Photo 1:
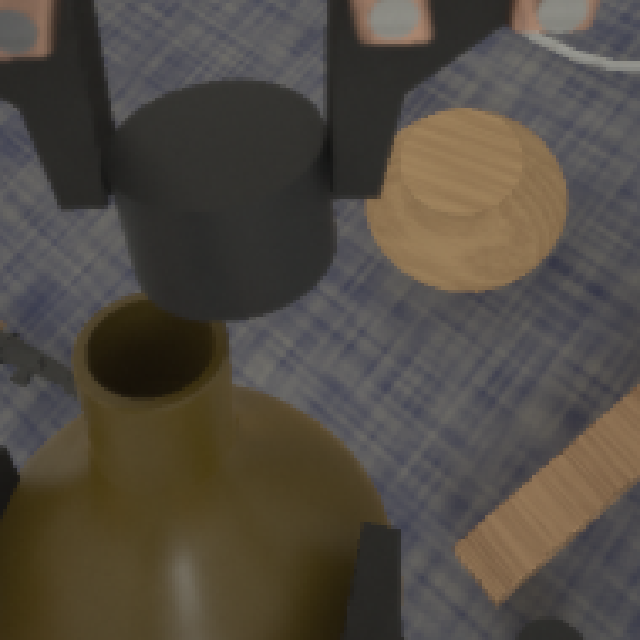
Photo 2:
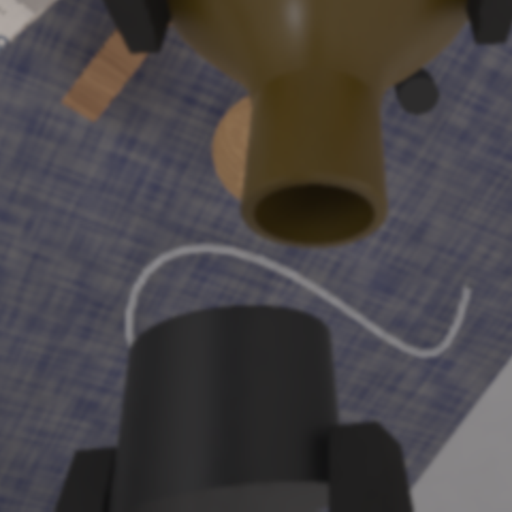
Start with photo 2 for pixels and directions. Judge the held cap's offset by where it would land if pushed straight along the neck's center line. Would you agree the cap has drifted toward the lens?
No
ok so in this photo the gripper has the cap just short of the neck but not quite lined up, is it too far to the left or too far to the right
too far to the left
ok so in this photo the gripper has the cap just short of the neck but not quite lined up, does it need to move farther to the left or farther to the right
farther to the right
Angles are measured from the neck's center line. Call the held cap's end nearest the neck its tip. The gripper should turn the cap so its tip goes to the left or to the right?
So the tip goes to the right.
